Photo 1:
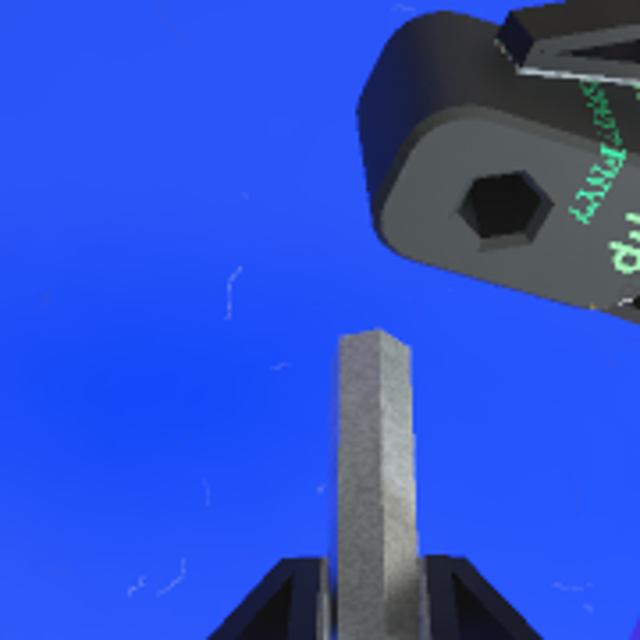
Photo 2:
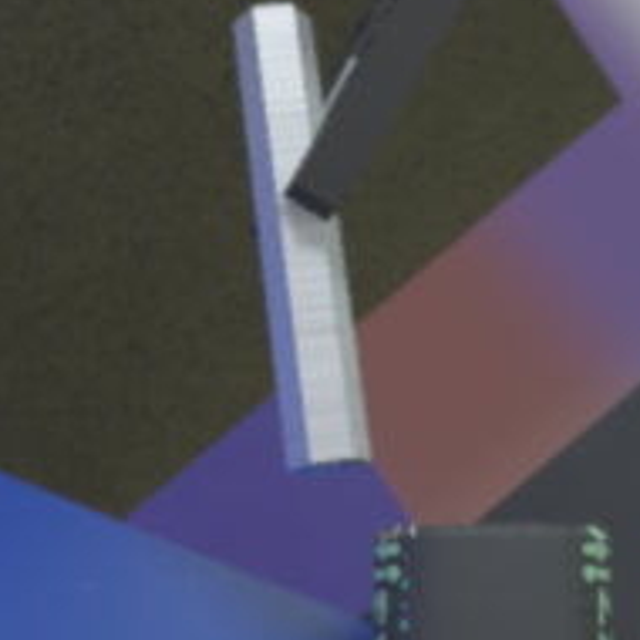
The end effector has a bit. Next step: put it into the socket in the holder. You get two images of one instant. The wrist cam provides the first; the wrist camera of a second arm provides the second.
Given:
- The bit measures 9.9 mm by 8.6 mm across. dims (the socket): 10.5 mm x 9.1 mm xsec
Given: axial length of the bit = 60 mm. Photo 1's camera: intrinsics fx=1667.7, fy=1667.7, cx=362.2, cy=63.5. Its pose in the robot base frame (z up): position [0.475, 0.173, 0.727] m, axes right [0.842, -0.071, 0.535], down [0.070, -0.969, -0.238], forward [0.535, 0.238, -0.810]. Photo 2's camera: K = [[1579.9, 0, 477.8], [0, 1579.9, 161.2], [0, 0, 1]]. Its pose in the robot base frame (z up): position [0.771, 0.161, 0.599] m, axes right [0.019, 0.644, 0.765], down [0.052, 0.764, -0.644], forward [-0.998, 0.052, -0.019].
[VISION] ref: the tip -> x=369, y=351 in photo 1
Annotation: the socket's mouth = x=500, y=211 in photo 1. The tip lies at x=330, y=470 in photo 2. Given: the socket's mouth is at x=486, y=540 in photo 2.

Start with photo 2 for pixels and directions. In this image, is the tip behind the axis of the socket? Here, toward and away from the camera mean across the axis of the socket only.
Yes
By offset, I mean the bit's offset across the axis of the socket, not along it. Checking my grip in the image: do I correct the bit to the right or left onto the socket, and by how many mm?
Right, 18.1 mm
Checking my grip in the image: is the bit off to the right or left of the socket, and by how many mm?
Left, 18.1 mm
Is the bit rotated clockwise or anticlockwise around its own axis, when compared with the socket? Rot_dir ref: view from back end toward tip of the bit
Anticlockwise
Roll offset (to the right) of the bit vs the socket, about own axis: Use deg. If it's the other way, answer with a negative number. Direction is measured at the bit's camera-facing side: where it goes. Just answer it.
10
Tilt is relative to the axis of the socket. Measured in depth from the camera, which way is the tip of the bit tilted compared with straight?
Toward the camera
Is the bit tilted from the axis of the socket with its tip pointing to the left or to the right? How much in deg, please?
Right, 9°
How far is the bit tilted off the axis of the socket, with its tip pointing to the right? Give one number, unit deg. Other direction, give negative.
9
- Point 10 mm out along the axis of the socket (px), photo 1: x=514, y=263
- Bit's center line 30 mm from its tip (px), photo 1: x=372, y=571
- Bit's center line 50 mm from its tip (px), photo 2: x=280, y=84
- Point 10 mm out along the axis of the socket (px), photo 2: x=486, y=449
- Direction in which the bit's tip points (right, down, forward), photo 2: [0.16, 0.94, -0.31]
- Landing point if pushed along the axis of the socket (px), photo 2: x=328, y=546
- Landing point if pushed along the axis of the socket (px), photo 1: x=363, y=304
